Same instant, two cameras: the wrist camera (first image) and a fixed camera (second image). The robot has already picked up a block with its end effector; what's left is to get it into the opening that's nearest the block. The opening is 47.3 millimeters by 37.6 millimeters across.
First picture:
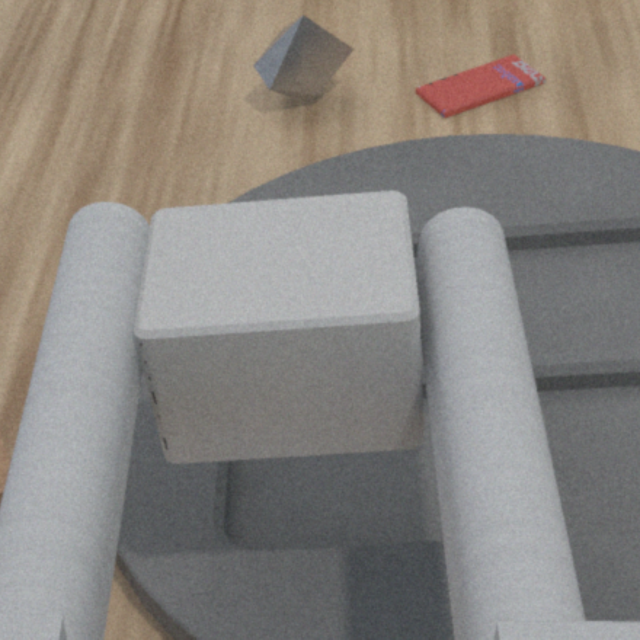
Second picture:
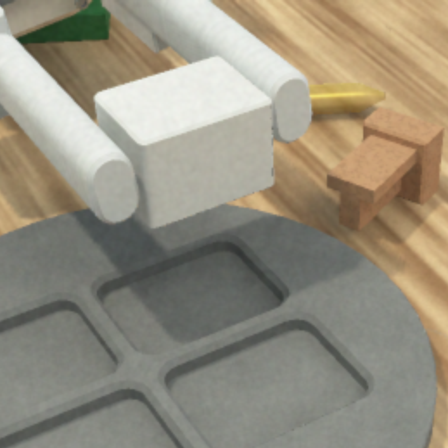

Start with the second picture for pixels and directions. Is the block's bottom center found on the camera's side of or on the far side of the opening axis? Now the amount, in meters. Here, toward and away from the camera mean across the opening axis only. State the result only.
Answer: far side, 0.013 m
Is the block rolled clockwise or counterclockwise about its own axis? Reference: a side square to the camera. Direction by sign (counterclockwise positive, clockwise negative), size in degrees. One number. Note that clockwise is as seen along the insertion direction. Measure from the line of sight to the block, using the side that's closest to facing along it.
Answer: 25
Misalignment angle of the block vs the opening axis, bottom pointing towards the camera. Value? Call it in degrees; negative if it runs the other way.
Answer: 0
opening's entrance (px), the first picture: [355, 455]
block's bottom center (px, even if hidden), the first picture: [294, 389]
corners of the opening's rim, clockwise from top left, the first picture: [231, 389], [475, 374], [499, 531], [220, 545]
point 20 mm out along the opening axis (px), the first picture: [347, 376]
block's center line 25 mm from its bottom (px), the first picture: [277, 269]
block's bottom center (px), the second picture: [190, 183]
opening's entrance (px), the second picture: [189, 290]
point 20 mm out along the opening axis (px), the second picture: [184, 235]
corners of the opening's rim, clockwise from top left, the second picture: [89, 283], [228, 232], [291, 297], [145, 356]
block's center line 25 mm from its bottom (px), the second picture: [183, 104]
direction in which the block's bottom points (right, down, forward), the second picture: [0.01, 0.70, 0.72]
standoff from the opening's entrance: 0.028 m
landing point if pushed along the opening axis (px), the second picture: [197, 262]
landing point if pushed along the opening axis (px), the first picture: [310, 503]
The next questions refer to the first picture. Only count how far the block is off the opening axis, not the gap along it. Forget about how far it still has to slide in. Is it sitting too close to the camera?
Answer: Yes
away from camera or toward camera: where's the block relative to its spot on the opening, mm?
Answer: toward camera, 10 mm
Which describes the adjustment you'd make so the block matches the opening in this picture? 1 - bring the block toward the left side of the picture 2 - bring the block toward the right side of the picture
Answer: 2
